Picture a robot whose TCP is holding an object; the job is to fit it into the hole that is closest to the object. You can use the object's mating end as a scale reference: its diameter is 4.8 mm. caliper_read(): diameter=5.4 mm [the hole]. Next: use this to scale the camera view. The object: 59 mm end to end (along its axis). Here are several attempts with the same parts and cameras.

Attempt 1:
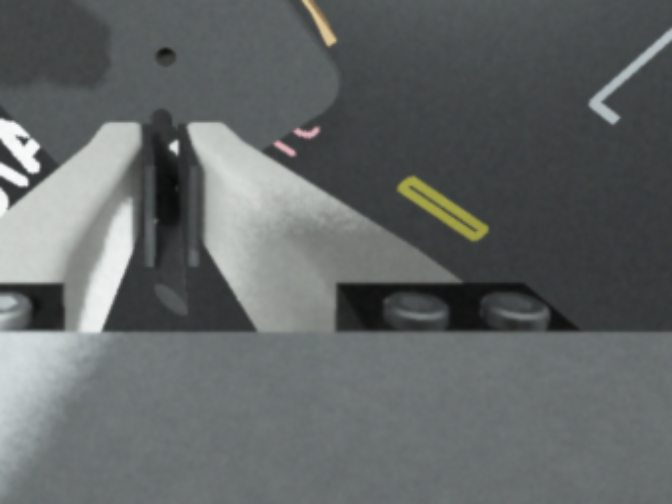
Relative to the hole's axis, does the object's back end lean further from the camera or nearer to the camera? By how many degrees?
0°

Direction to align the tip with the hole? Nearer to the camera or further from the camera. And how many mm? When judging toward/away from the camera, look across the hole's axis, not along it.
nearer, 1.2 mm

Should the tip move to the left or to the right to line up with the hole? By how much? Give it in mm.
right, 1.9 mm
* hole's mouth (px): (165, 57)

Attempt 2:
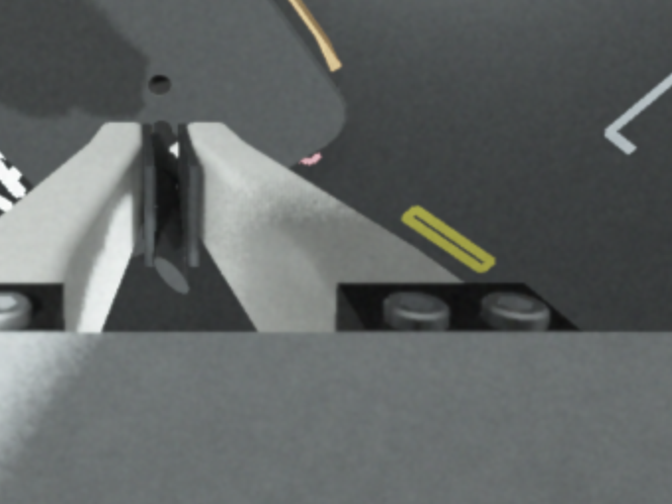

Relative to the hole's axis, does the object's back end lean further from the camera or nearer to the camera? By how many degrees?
nearer, 8°

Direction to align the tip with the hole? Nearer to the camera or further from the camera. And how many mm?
nearer, 5.0 mm
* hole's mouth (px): (159, 85)

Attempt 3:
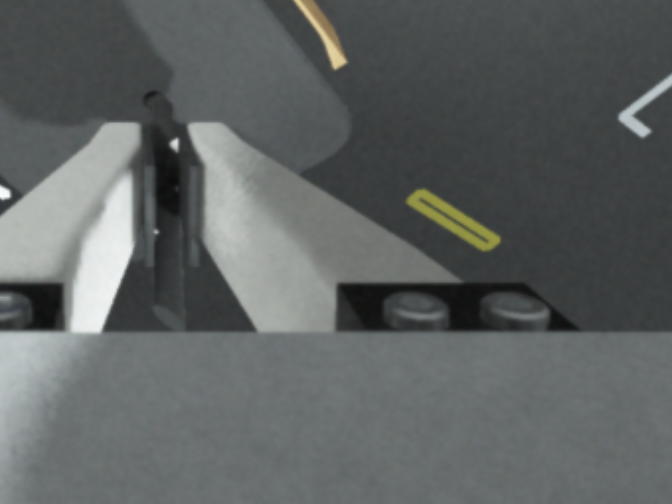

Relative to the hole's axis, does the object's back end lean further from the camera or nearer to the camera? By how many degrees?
further, 1°

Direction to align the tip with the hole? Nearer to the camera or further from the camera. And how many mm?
nearer, 0.4 mm

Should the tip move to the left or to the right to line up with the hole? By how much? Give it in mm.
left, 1.6 mm
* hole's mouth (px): (154, 101)

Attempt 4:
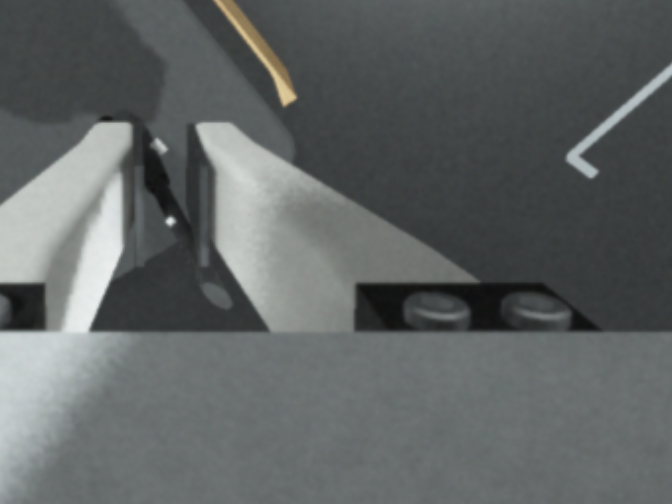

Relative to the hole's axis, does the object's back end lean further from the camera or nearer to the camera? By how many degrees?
0°

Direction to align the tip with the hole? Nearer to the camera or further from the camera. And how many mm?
further, 7.5 mm

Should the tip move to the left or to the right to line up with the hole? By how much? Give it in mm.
left, 3.6 mm
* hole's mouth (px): (107, 126)

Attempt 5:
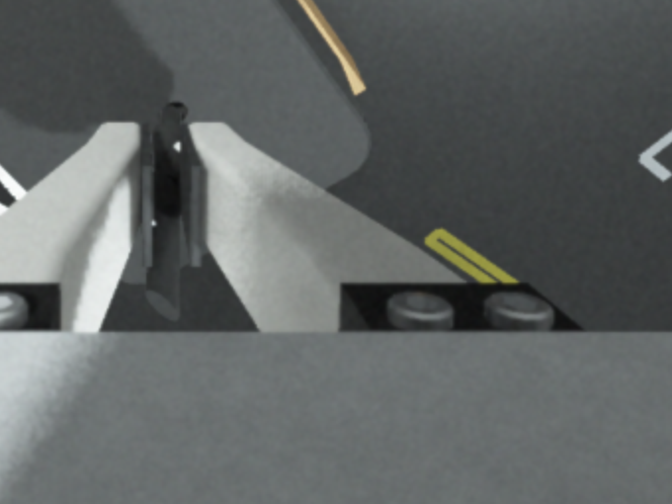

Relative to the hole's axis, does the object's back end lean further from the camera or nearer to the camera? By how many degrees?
further, 1°

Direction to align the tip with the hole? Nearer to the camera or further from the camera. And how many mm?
further, 0.8 mm

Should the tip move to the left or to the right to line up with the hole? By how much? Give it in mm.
right, 1.4 mm
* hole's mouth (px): (176, 112)

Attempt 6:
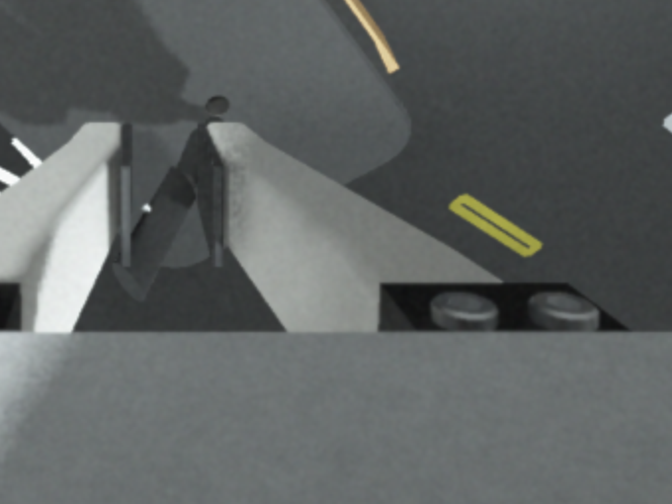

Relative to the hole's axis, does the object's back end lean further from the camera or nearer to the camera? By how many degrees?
nearer, 12°

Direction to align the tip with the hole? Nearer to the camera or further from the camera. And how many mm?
nearer, 2.2 mm

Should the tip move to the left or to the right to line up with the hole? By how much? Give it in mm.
right, 1.1 mm
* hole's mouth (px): (217, 106)

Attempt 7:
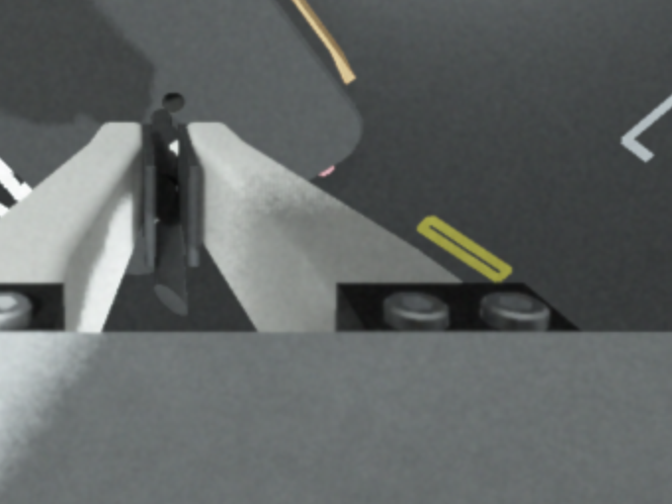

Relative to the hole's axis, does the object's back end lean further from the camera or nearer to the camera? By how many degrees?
0°

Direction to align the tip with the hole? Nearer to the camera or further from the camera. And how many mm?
further, 1.0 mm

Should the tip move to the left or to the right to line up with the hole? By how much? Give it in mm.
right, 3.0 mm
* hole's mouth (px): (173, 102)

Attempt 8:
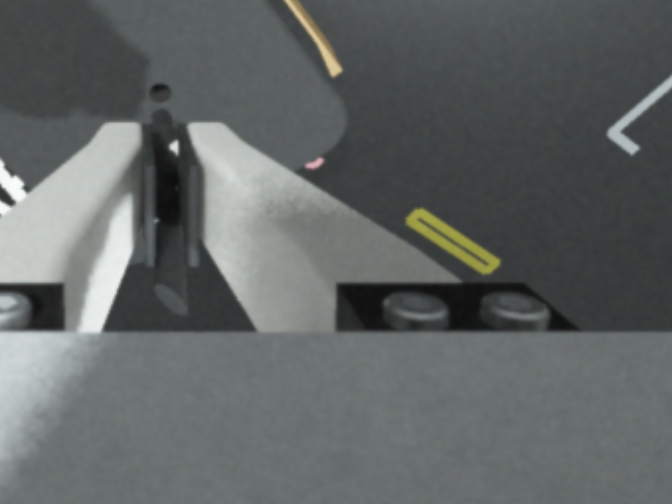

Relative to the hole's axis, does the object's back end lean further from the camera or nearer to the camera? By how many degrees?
0°

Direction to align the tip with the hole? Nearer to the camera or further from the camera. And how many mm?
0.0 mm

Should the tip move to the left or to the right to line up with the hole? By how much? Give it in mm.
0.0 mm
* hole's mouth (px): (159, 94)
